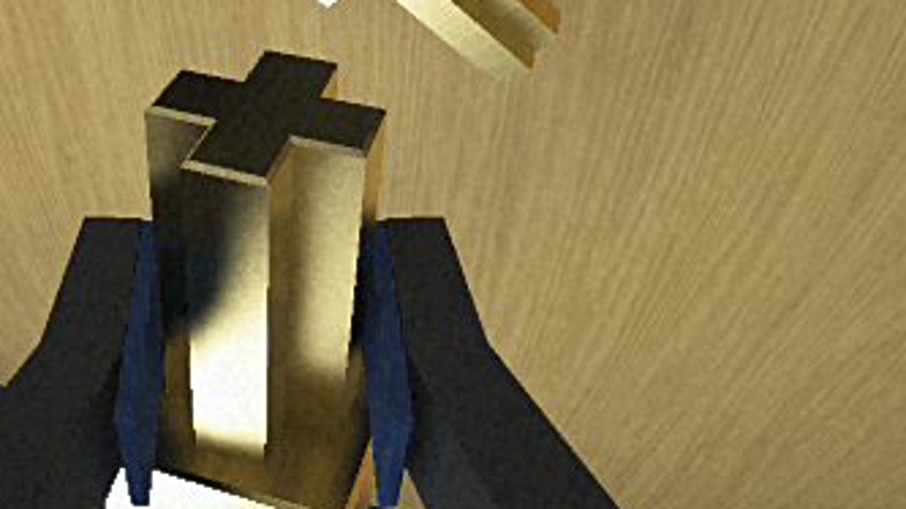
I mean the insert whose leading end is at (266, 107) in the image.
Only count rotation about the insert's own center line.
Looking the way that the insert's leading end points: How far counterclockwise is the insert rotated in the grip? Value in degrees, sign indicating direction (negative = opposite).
20
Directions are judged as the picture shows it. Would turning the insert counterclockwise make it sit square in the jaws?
yes
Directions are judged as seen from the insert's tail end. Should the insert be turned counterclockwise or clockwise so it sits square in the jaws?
clockwise
